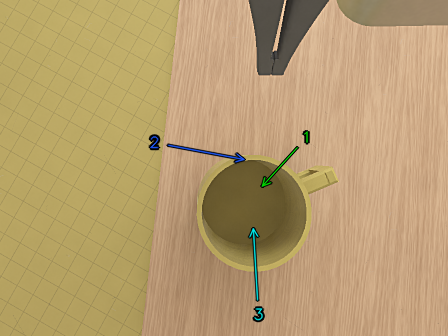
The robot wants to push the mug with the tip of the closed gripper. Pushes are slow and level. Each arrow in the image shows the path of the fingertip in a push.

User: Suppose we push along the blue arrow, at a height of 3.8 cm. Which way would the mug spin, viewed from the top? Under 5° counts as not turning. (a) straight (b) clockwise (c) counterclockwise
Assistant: b
